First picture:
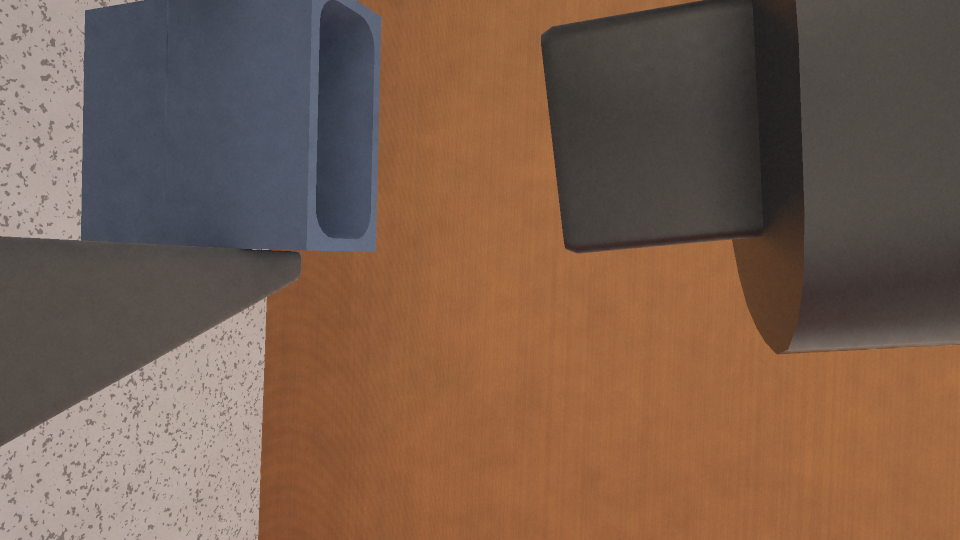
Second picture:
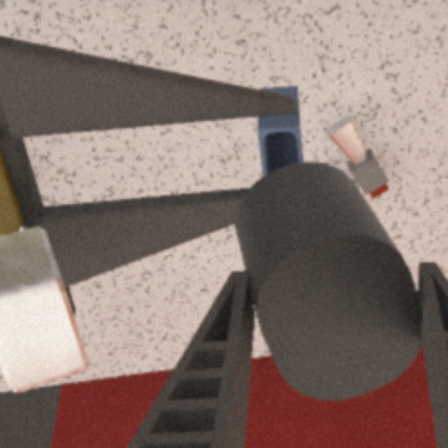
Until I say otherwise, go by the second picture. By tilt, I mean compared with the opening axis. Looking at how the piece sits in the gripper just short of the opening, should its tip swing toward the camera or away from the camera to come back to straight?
Its tip should swing 7° toward the camera.

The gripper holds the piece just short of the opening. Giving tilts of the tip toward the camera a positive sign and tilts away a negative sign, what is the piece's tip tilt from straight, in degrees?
-7°

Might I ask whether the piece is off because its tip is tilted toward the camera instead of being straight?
No

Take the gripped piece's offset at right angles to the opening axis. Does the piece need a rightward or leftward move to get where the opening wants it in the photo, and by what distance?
Leftward, 3.9 mm

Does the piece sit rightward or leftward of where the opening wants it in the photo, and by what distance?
Rightward, 3.9 mm

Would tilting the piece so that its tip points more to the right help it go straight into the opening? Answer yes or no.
yes

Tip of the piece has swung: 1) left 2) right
1

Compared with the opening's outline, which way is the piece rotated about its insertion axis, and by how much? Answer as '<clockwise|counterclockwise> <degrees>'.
counterclockwise 14

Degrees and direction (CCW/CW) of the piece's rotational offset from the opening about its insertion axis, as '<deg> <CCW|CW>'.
14 CCW

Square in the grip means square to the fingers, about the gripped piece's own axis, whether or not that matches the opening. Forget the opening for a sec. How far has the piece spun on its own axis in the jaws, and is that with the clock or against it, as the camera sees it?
15 degrees against the clock

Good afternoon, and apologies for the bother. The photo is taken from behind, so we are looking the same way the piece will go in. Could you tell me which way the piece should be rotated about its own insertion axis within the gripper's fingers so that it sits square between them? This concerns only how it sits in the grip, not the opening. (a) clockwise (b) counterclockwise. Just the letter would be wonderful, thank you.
a

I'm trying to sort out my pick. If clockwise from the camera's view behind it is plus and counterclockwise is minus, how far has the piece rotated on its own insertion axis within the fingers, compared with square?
-15°

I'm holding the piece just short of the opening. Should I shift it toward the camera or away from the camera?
I should shift it toward the camera.
